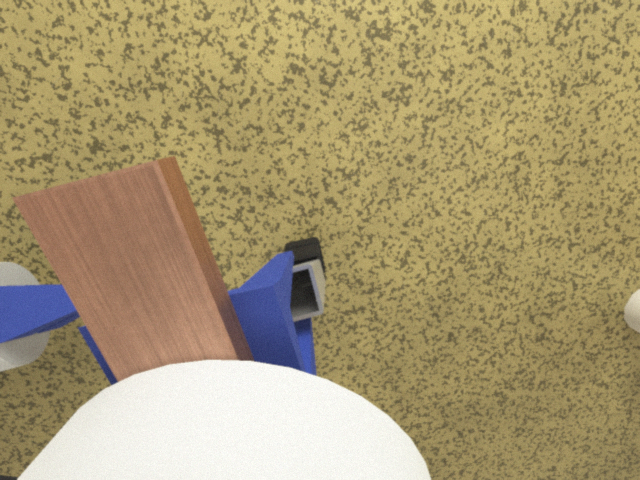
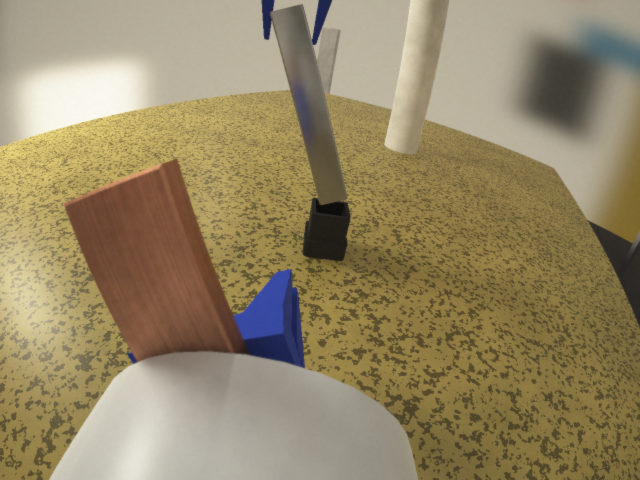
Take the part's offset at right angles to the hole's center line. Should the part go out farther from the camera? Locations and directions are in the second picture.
No

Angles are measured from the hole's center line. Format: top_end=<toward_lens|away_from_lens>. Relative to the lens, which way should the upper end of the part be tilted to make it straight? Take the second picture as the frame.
top_end=away_from_lens

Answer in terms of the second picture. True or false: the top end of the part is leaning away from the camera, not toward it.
False

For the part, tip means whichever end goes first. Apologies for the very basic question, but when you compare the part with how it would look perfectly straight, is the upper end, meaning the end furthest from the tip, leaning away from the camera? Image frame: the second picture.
No

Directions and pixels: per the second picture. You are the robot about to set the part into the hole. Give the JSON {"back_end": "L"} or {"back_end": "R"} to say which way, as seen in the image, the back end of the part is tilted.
{"back_end": "L"}
